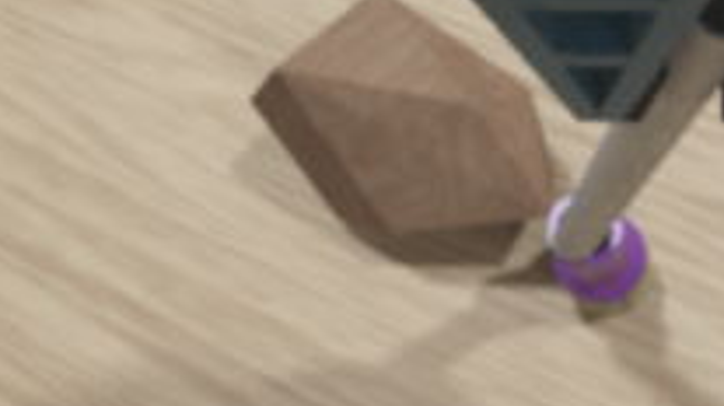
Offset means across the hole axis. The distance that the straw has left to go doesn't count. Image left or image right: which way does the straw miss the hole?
Image left
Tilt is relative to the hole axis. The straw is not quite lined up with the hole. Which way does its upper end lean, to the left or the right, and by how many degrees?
To the right, 12°
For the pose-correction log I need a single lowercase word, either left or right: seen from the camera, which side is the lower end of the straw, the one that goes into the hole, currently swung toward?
left
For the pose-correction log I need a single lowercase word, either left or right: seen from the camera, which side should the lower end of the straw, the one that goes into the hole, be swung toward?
right
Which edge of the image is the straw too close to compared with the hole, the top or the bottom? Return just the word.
bottom
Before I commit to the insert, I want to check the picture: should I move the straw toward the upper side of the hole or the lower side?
Move it toward the upper side in the picture.
